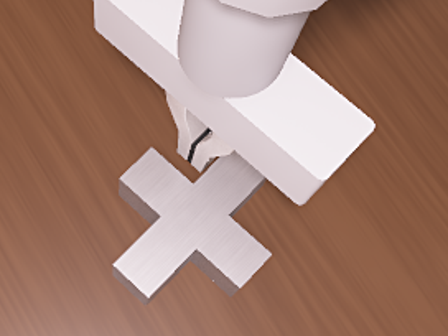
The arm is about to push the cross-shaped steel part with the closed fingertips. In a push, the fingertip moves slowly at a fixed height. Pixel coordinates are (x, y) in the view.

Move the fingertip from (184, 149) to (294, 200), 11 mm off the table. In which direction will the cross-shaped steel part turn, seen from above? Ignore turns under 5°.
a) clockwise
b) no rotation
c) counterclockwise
a
